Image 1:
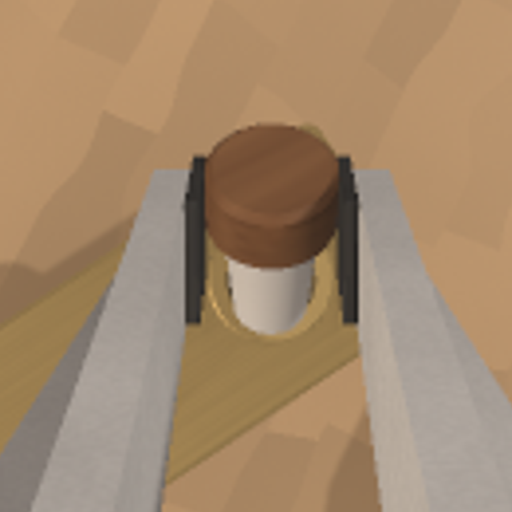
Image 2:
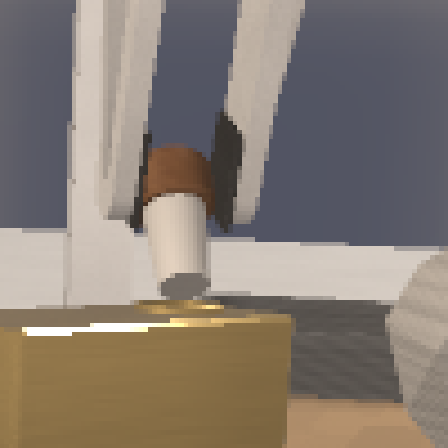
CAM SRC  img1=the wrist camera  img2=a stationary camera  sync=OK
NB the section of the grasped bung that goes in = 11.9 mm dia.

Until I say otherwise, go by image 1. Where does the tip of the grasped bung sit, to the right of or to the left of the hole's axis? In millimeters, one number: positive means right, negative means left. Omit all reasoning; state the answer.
0
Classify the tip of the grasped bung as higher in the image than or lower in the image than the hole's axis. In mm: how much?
3 mm lower
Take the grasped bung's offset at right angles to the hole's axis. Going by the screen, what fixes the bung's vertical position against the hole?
Bring it higher
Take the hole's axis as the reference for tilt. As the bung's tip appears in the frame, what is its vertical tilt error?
Tip tilted down
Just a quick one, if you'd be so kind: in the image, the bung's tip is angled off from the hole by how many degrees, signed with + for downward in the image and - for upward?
+38°
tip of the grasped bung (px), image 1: (270, 303)
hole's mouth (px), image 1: (271, 279)
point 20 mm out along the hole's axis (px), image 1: (271, 283)
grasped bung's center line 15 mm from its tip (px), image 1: (271, 233)
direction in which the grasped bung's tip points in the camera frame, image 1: [-0.01, 0.70, 0.72]
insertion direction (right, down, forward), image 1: [0.00, 0.10, 0.99]
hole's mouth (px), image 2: (179, 303)
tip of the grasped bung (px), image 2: (184, 286)
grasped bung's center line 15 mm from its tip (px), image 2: (175, 221)
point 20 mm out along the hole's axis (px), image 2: (185, 197)
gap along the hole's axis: 3 mm
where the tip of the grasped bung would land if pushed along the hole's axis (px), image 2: (183, 304)
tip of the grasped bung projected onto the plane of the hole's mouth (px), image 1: (270, 302)
